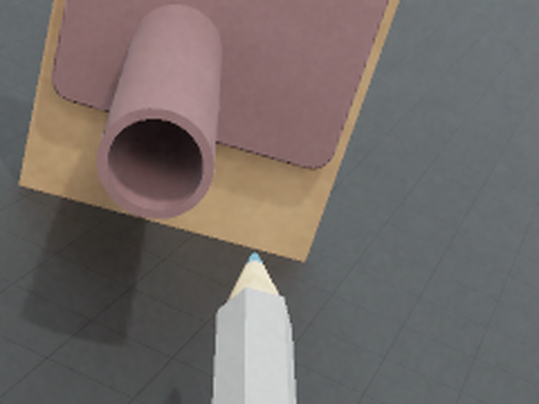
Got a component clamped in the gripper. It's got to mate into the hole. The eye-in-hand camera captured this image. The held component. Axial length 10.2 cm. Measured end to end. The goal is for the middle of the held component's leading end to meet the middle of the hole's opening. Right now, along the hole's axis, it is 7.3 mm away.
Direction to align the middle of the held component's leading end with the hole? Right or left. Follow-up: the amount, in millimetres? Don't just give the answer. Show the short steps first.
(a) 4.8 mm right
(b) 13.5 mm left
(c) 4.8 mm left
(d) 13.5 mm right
Leading end at (254, 256), hole at (155, 165)
Gap along the axis ≈ 7.3 mm
Pushed straight in, it lands at (254, 231)
Its miss has a component of 104.2 px right
Scale that way ≈ 7.72 px/mm
Offset = 104.2 / 7.72 = 13.5 mm
So: b
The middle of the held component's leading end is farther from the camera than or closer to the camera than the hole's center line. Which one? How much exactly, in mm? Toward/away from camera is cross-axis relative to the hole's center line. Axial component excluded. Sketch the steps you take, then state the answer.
Leading end at (254, 256), hole at (155, 165)
Gap along the axis ≈ 7.3 mm
Pushed straight in, it lands at (254, 231)
Its miss has a component of 56.0 px farther from the camera
Scale that way ≈ 7.16 px/mm
Offset = 56.0 / 7.16 = 7.8 mm
So: Farther, 7.8 mm
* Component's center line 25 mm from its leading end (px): (255, 360)
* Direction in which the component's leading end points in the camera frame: [0.00, -0.57, 0.82]
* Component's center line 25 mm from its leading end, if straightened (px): (254, 360)
